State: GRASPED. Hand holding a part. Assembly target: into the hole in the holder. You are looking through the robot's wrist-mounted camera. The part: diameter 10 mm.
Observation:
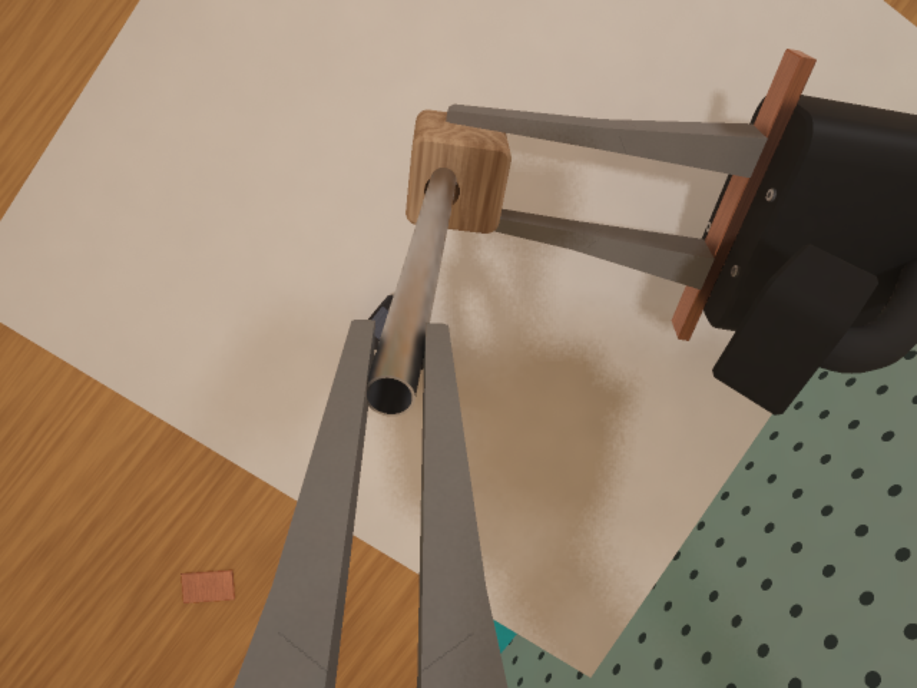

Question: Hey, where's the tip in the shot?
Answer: (443, 180)

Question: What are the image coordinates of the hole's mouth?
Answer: (442, 191)

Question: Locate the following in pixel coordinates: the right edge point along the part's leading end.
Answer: (456, 181)

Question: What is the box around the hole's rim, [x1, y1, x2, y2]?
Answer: [424, 174, 459, 208]

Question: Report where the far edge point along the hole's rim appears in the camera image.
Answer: (441, 208)

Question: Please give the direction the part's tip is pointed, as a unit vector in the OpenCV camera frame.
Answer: [0.05, -0.52, 0.85]

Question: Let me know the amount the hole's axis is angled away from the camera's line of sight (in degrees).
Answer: 23°

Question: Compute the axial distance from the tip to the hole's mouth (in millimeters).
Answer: 3.0 mm

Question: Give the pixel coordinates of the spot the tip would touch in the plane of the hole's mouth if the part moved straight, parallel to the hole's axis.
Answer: (443, 177)

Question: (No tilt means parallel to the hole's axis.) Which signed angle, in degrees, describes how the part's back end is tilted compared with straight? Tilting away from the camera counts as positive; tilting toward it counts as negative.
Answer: -4°

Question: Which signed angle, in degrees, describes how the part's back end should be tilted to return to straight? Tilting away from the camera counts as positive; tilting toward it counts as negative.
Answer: +4°

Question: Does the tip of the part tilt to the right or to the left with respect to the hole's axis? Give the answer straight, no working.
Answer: Right

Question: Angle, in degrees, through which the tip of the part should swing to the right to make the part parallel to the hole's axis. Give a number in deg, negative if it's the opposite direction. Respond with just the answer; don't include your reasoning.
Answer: -4

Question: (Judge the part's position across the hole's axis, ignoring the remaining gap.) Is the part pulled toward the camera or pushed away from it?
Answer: pulled
